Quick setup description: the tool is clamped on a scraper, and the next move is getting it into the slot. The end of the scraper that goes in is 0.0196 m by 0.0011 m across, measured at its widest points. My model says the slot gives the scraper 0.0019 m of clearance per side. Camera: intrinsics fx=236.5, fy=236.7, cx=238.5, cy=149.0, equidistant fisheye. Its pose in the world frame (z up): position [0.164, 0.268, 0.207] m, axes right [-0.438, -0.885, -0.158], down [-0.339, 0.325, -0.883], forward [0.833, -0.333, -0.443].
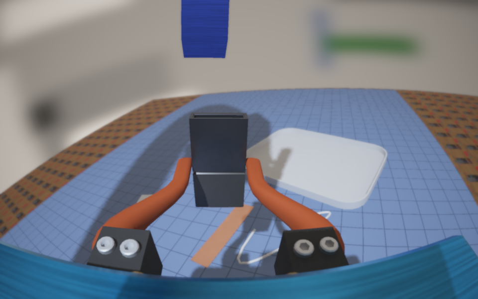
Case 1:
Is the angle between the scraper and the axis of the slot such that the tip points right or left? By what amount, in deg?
left, 0.2°
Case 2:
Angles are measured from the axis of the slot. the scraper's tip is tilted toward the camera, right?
no
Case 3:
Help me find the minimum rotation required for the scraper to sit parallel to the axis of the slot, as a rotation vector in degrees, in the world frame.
[2, 5, 1]
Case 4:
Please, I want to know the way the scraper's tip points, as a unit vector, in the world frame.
[0.17, 0.14, -0.97]
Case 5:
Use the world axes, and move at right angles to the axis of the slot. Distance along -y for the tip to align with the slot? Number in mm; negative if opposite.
7
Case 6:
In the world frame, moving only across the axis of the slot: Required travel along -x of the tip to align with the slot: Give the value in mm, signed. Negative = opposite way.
-1
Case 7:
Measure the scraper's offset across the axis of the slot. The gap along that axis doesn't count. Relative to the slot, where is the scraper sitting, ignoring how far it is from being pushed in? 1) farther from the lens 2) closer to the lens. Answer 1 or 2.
2
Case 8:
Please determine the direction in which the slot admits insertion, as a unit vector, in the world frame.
[0.09, 0.17, -0.98]
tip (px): (204, 57)
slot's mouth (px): (218, 115)
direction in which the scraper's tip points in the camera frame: [-0.04, 0.85, 0.53]
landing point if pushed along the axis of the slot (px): (204, 118)
